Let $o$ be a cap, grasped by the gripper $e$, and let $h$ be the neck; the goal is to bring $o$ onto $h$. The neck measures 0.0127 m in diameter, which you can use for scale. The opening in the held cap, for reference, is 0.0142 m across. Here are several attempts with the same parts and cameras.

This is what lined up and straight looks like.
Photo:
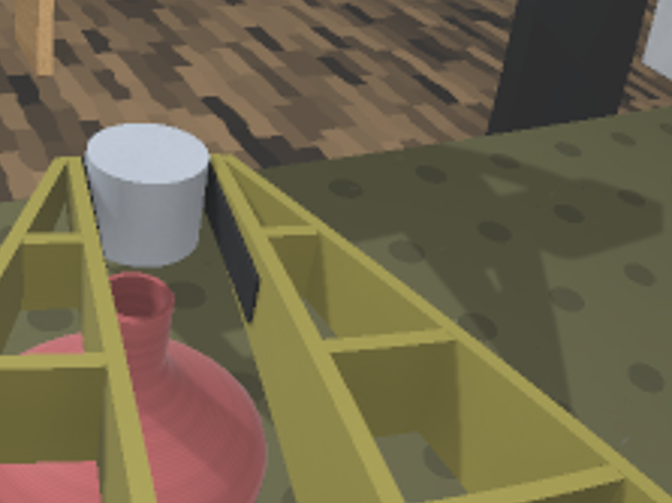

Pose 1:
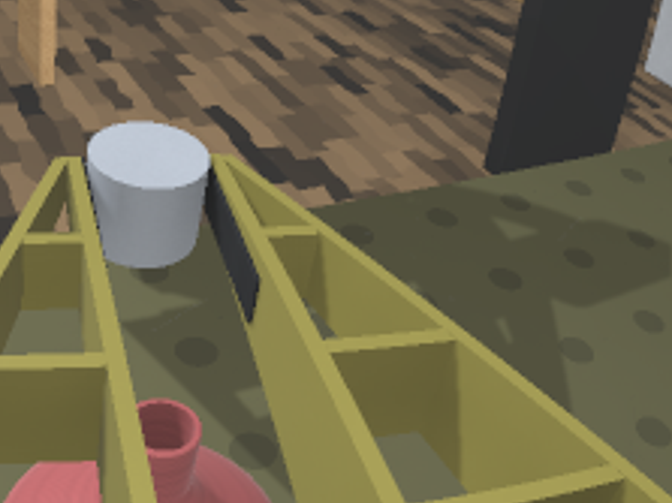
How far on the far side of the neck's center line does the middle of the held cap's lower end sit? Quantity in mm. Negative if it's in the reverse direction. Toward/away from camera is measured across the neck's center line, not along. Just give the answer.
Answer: 12.8

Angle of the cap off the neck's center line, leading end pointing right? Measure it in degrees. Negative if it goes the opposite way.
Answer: -1.8

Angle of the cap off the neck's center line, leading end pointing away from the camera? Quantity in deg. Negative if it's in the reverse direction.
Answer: 2.8

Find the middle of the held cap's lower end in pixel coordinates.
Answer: [138, 232]

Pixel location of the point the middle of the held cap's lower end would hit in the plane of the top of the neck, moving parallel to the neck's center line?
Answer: [124, 366]

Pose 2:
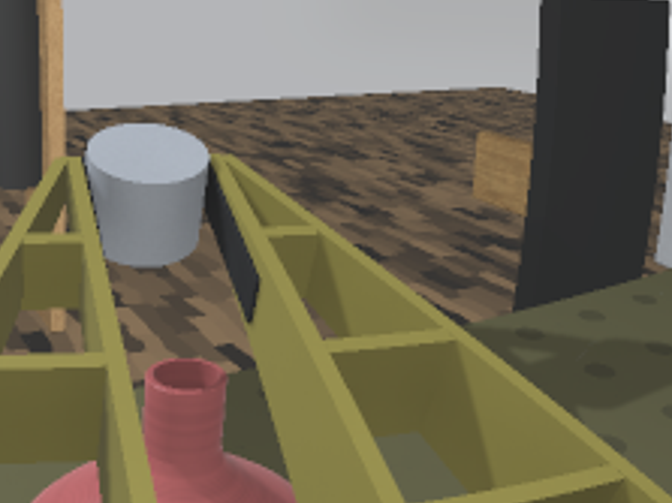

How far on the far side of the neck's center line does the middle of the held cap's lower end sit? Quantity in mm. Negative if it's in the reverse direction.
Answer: 2.1

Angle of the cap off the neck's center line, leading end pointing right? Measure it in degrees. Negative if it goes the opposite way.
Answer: -4.2

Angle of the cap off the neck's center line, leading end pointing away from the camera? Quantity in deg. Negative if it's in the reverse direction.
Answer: 17.3

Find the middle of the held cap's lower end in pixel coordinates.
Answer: [140, 233]

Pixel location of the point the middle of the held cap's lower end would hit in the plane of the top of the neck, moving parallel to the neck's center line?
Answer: [137, 367]

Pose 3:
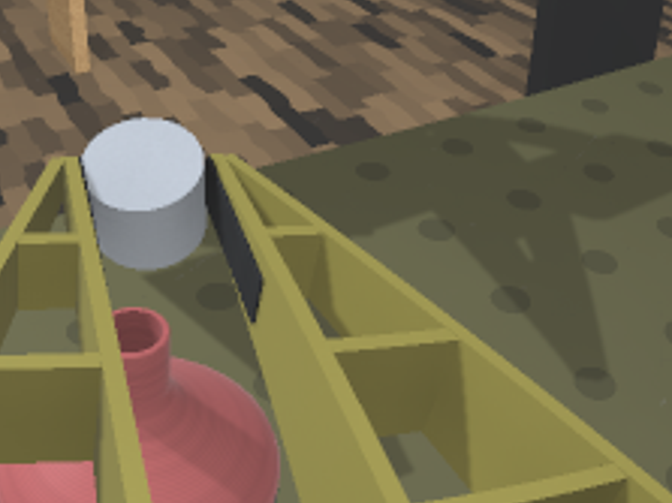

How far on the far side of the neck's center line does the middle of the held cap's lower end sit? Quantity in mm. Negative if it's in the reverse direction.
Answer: 0.6

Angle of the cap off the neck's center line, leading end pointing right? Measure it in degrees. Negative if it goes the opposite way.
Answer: 3.0

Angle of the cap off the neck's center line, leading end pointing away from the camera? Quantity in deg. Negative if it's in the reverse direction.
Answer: 17.1

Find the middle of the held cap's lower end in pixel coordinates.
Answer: [149, 223]

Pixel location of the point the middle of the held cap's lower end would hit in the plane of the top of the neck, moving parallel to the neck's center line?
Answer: [153, 327]
